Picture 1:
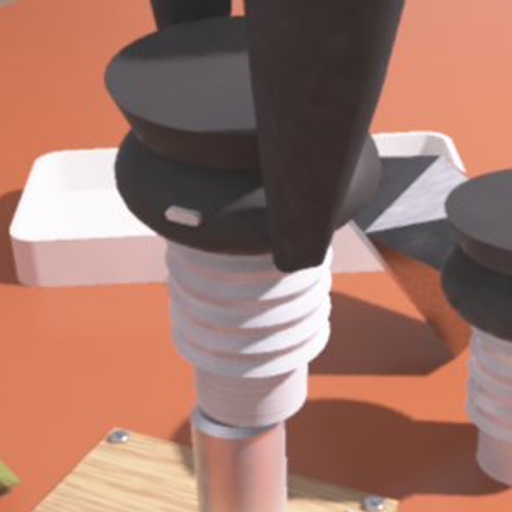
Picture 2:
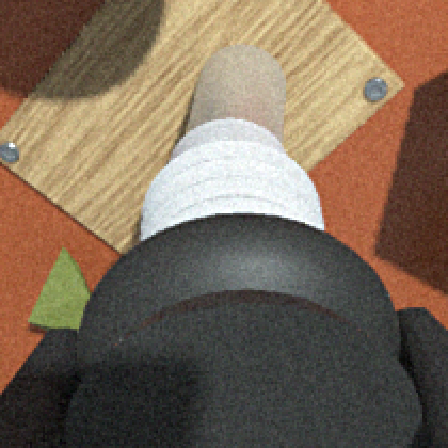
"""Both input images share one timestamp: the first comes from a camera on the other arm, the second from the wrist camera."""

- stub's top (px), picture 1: [236, 404]
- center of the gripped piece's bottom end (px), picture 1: [250, 391]
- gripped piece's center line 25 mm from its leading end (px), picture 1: [249, 310]
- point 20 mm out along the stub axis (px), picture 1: [232, 337]
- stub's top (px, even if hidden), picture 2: [227, 181]
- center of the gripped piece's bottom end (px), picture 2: [228, 175]
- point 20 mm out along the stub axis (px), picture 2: [219, 228]
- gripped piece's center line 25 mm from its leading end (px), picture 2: [232, 236]
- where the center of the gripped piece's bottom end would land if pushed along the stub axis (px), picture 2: [230, 167]
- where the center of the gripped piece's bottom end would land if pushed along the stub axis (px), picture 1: [251, 403]
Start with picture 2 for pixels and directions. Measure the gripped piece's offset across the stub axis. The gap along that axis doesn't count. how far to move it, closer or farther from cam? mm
farther, 3.8 mm
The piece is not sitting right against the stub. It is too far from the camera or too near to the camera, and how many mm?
Too near to the camera, by 3.8 mm.
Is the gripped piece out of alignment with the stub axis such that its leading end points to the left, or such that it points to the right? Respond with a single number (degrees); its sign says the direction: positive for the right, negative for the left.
-6.3
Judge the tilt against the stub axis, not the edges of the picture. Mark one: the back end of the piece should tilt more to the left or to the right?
left
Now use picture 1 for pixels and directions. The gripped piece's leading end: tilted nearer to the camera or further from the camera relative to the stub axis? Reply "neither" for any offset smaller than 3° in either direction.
further
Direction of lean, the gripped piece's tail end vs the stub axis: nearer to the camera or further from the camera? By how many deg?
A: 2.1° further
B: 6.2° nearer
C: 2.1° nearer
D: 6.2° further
B
